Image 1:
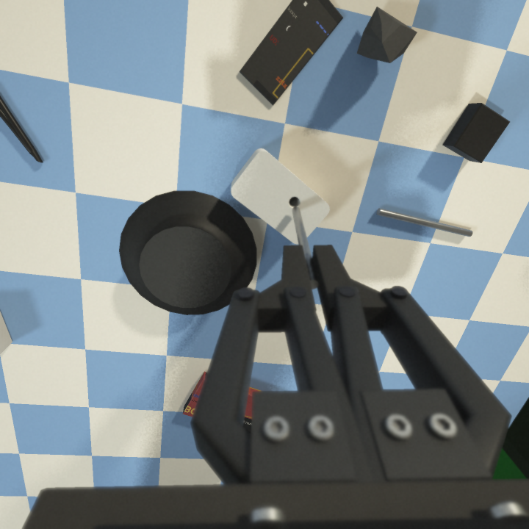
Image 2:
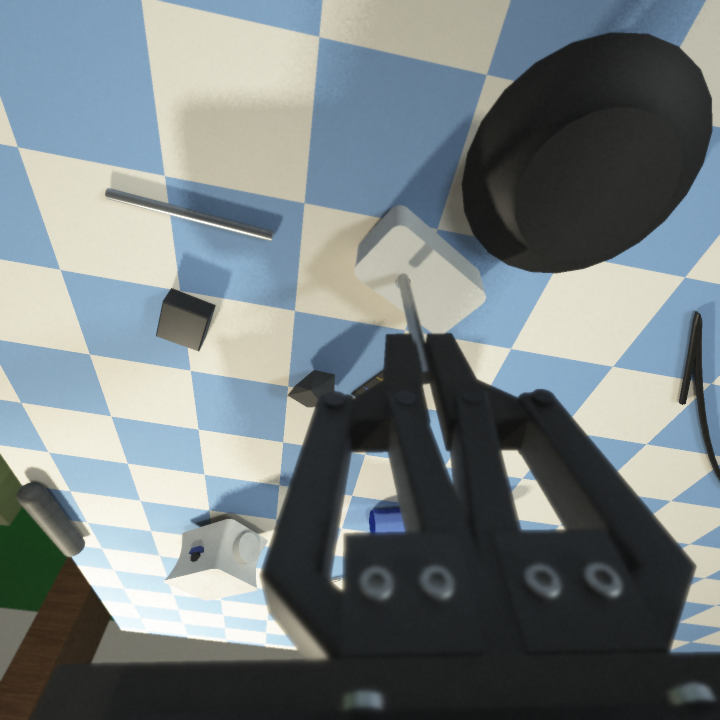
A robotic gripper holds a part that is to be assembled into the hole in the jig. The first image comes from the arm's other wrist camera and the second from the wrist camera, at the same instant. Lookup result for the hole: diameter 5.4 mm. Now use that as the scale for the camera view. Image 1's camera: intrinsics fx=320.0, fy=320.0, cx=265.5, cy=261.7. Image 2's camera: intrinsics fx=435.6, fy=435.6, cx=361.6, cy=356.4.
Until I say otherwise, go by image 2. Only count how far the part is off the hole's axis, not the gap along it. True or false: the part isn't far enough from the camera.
True

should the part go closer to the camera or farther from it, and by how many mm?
farther from the camera, 3.4 mm

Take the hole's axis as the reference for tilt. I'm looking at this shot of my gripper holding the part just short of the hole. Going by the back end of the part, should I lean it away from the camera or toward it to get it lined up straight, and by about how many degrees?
Away from the camera, 9°

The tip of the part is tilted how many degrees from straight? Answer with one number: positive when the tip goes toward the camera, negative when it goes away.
-9°

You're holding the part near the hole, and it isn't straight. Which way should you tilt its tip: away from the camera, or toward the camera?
toward

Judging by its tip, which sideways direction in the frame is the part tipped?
Left

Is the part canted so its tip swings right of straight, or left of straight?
Left
